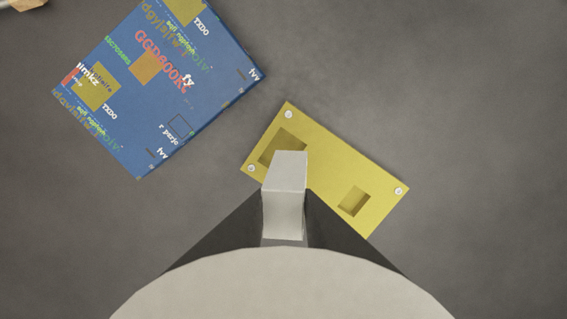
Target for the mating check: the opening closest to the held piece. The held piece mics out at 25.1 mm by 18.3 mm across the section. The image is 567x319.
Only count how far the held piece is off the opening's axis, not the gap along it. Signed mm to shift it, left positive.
5.8 mm
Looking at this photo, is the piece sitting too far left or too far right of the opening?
It's sitting too far right.
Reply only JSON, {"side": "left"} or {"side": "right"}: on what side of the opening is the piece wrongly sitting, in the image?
{"side": "right"}
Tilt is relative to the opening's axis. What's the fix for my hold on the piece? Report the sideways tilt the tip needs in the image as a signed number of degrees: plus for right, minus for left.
-5°
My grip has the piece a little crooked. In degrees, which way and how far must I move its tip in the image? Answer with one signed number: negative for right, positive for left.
5°
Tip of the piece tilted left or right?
Right
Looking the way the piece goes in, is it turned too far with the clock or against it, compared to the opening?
Against it
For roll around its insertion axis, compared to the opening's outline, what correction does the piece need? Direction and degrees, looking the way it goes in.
Clockwise 34°
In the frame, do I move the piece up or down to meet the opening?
up
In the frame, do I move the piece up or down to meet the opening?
up
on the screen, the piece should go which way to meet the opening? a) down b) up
b
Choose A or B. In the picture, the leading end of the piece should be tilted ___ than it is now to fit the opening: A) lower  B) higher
A
